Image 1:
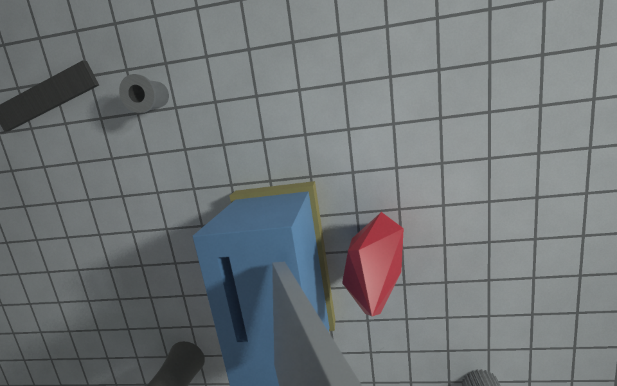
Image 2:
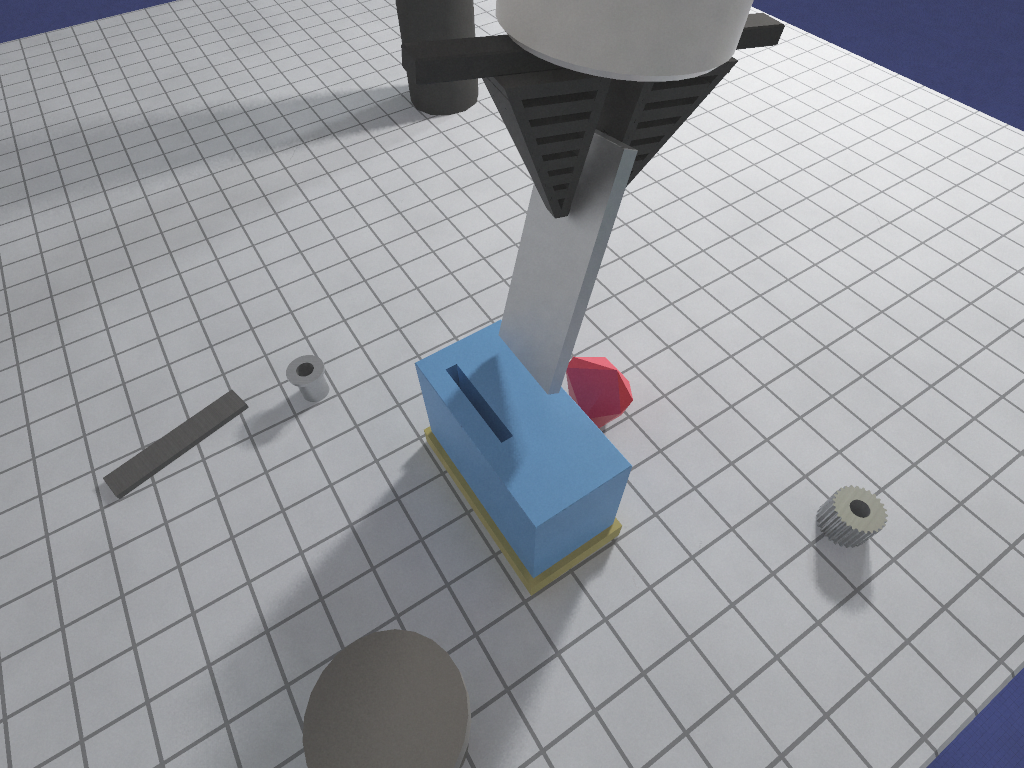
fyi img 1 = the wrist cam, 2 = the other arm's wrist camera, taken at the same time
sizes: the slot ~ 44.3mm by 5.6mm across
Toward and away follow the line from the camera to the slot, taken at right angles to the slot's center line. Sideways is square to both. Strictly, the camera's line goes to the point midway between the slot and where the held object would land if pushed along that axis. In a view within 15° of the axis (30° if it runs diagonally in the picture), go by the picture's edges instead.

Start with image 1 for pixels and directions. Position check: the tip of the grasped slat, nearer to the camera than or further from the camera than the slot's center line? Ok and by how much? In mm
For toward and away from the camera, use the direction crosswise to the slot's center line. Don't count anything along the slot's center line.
Nearer, 12.0 mm
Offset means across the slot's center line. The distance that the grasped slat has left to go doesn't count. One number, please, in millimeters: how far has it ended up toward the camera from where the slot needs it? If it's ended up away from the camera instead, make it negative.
+12.0 mm
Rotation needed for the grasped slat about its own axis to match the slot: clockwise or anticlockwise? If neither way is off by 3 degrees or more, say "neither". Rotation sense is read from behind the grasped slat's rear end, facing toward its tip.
Anticlockwise
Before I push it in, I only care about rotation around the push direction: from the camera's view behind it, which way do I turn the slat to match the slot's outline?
Counterclockwise
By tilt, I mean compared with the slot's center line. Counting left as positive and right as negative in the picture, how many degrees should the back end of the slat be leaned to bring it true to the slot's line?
13.5°
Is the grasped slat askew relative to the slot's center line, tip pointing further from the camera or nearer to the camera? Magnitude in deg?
Further, 19.4 degrees
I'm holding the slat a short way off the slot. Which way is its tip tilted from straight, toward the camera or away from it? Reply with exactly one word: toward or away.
away
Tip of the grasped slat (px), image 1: [279, 313]
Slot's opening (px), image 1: [233, 301]
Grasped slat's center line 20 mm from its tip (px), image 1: [287, 335]
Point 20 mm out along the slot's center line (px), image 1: [216, 329]
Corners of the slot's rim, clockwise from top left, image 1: [217, 257], [229, 256], [248, 341], [236, 342]
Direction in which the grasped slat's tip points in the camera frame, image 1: [-0.23, -0.06, 0.97]
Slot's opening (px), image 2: [477, 401]
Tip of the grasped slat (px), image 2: [526, 362]
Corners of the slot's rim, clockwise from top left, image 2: [445, 369], [456, 363], [513, 436], [501, 442]
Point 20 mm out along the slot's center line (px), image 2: [474, 372]
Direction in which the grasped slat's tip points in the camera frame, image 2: [-0.21, 0.80, 0.56]
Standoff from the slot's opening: 9.8 mm
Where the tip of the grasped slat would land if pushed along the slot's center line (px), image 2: [526, 377]
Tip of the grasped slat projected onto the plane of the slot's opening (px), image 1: [283, 300]
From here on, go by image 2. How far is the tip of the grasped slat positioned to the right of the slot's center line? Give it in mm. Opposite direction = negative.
21.0
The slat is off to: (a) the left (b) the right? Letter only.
b
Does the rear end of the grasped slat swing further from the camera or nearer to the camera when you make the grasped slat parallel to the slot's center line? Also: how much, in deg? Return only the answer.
Nearer, 19.0 degrees
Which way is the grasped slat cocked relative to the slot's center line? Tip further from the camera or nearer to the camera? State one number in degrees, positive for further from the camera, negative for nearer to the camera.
-19.0
